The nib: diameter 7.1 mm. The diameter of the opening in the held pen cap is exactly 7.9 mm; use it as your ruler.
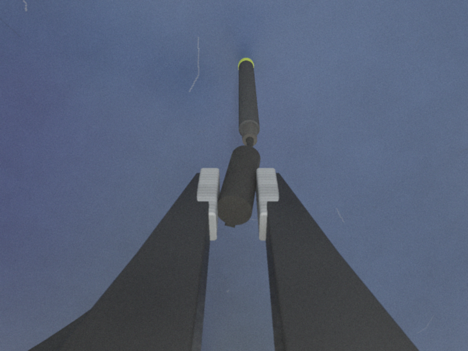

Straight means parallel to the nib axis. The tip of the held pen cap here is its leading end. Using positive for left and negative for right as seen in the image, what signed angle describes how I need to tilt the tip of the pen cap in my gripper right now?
7°
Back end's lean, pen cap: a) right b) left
b
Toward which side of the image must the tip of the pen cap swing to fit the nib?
Left
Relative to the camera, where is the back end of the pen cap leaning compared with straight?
Toward the camera
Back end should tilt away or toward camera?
away
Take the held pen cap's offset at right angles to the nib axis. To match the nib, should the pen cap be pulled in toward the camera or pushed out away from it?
Pushed out
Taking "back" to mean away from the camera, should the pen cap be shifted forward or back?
back
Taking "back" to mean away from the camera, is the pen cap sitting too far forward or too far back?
too far forward
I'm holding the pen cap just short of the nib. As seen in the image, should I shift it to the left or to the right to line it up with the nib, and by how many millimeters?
To the right, 1.9 mm
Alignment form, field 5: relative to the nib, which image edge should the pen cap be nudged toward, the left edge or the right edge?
Right edge
